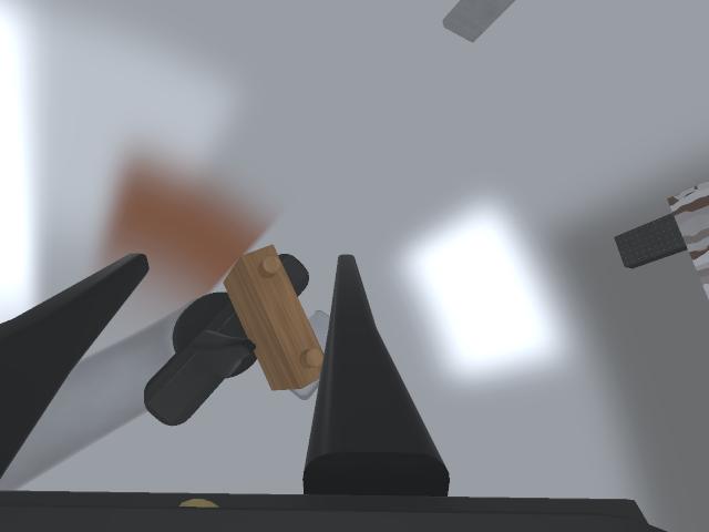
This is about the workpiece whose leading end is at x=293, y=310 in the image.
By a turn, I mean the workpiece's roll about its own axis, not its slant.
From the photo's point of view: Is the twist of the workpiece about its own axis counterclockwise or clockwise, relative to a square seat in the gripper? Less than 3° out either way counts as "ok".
clockwise
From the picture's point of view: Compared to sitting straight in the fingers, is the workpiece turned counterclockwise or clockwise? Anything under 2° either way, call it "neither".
clockwise
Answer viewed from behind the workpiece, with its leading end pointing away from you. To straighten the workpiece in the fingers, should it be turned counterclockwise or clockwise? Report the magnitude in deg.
24° clockwise
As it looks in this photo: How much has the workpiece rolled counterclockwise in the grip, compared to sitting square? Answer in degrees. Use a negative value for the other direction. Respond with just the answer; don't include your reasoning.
-24
